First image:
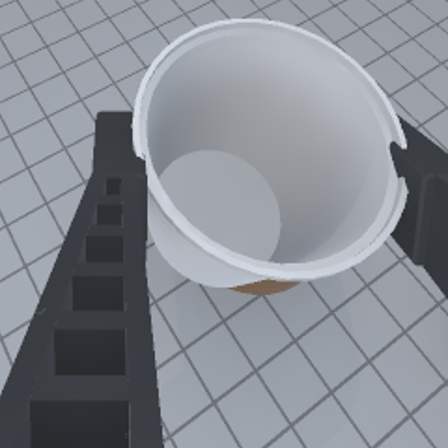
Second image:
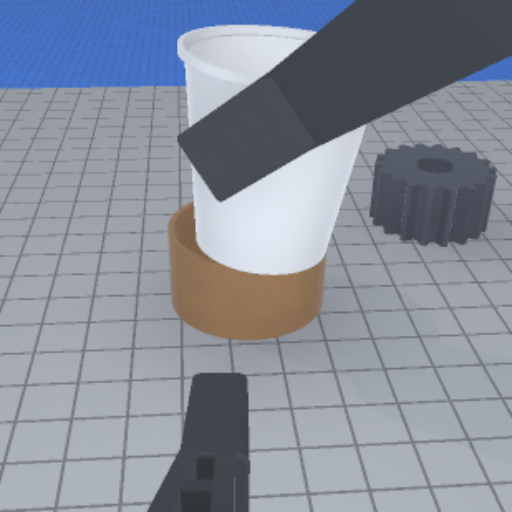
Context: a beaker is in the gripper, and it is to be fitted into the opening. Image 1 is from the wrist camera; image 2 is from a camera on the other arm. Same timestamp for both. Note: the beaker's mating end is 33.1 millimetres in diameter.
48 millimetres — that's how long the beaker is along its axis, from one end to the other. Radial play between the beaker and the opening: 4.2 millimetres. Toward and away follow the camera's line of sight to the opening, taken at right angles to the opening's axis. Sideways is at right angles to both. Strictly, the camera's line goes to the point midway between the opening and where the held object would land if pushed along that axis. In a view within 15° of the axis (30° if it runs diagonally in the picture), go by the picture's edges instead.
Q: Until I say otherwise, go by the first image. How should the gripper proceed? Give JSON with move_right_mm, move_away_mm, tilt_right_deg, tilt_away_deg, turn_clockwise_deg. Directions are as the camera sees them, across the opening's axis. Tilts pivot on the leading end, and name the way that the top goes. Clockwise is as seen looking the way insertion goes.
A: {"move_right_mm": 7.4, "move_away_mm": 16.8, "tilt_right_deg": -4, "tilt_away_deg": 2, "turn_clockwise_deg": 0}
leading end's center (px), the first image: (214, 212)
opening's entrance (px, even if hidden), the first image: (264, 179)
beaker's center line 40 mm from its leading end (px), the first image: (257, 148)
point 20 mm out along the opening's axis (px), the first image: (281, 143)
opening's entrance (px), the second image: (247, 225)
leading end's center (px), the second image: (261, 240)
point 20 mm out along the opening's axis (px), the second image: (248, 159)
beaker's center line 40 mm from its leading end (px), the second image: (280, 86)
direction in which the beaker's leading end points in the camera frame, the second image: [-0.09, 0.87, 0.49]
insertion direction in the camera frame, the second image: [-0.01, 0.87, 0.50]
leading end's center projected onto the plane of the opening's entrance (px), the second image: (260, 258)
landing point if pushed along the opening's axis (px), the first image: (211, 220)
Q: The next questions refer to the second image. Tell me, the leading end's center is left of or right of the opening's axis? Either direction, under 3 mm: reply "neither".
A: right
